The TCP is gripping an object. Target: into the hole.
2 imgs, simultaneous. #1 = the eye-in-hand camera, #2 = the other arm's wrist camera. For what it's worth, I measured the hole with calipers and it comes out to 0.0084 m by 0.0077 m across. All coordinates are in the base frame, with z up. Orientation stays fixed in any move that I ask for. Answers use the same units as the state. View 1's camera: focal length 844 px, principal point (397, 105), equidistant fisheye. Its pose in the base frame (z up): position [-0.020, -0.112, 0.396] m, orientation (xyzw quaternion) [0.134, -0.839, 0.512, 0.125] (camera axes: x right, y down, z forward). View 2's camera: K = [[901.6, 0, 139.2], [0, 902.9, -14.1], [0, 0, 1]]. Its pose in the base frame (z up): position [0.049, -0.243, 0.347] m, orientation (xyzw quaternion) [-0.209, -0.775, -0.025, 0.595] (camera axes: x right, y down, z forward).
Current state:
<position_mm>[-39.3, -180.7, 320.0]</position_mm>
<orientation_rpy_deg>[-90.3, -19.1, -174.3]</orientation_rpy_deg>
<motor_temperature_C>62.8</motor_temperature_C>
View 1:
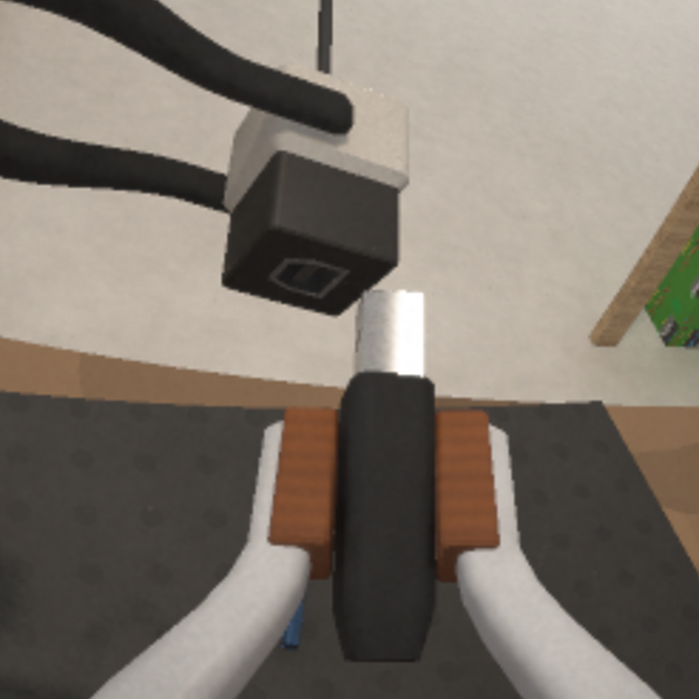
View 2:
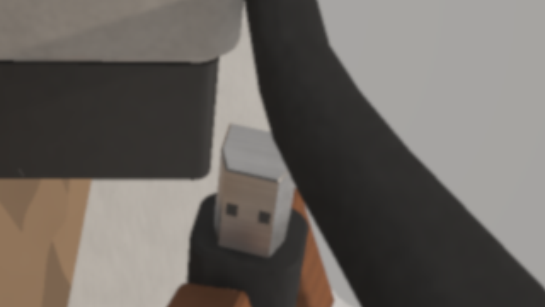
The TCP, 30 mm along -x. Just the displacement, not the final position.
[-30.0, 0.0, 0.0]
